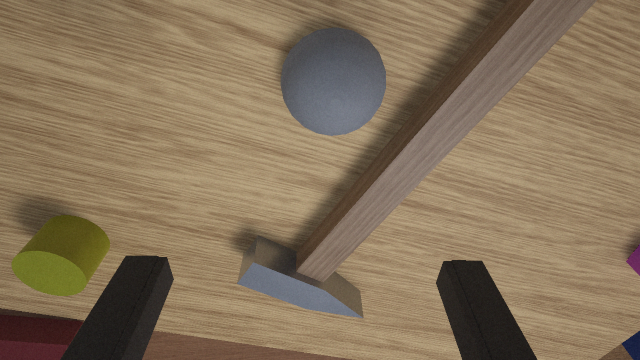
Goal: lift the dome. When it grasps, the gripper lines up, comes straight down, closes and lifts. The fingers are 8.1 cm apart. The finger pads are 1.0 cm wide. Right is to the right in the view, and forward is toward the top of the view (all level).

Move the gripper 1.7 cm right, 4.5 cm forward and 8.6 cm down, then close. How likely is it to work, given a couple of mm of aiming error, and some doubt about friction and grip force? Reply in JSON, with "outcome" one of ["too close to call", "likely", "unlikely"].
{"outcome": "unlikely"}

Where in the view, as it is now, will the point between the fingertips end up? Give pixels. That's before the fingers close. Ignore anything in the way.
(347, 40)

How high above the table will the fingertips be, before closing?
1.2 cm
